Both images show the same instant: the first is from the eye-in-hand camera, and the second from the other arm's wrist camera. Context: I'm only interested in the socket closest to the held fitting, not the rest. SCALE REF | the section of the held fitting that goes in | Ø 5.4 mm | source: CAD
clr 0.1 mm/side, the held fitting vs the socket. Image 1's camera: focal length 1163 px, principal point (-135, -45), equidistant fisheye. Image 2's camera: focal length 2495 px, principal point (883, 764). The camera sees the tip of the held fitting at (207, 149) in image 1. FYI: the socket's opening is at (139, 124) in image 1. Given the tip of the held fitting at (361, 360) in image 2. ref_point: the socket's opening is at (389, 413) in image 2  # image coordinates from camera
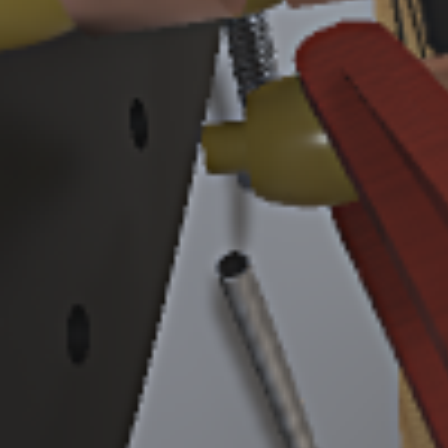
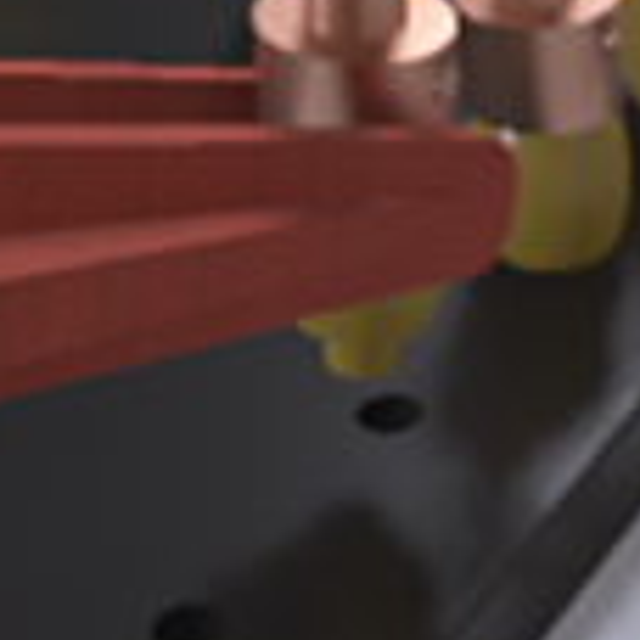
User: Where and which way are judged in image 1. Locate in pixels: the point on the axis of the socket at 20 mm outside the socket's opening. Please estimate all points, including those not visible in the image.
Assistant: (321, 101)
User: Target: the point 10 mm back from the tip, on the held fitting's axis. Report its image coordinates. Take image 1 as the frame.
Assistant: (303, 140)
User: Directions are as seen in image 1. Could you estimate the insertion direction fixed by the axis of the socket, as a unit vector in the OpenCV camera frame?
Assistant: [-0.84, 0.16, 0.51]
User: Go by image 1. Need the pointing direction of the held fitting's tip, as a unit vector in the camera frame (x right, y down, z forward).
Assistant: [-0.89, 0.13, 0.43]
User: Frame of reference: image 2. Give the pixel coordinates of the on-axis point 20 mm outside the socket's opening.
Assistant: (360, 194)
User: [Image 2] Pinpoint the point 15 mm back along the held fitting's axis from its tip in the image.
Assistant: (358, 187)
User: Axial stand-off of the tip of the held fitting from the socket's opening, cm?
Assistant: 0.8 cm
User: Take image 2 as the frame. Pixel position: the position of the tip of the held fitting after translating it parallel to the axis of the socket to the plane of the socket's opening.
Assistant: (373, 445)
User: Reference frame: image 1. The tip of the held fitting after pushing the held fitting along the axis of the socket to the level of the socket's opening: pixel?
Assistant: (134, 157)
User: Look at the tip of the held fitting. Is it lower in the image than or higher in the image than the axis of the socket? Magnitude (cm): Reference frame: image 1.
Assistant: lower, 0.3 cm
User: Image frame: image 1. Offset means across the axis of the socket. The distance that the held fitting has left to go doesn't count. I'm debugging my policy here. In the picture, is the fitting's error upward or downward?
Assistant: Downward
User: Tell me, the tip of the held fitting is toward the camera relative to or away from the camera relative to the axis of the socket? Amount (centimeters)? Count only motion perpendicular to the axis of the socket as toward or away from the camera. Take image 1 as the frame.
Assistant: toward, 0.3 cm
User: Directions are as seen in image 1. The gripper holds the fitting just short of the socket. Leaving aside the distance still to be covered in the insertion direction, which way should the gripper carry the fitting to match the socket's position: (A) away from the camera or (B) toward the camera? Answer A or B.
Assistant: A
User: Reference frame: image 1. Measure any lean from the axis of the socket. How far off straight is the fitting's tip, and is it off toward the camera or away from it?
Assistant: 6°, toward the camera
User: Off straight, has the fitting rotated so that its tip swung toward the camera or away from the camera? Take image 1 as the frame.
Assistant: Toward the camera
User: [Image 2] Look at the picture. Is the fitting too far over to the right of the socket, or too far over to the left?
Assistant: left
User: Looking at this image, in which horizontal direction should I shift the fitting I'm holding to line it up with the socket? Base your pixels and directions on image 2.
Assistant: To the right.
